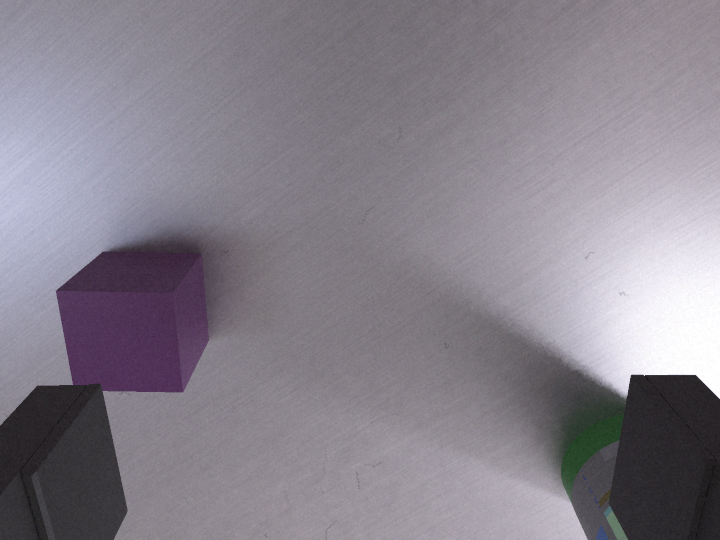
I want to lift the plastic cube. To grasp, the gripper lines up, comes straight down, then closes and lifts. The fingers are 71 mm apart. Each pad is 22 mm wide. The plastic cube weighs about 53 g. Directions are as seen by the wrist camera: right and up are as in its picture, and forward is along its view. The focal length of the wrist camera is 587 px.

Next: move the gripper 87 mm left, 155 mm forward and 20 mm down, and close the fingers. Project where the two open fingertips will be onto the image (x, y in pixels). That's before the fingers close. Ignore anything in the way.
(61, 381) and (235, 378)

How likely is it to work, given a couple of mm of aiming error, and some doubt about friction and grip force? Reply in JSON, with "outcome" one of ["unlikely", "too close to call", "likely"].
{"outcome": "unlikely"}

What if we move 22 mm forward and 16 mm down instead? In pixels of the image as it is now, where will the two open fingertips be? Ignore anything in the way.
(167, 501) and (563, 494)

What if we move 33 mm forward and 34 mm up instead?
(184, 226) and (545, 219)

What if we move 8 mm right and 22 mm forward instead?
(212, 412) and (609, 405)
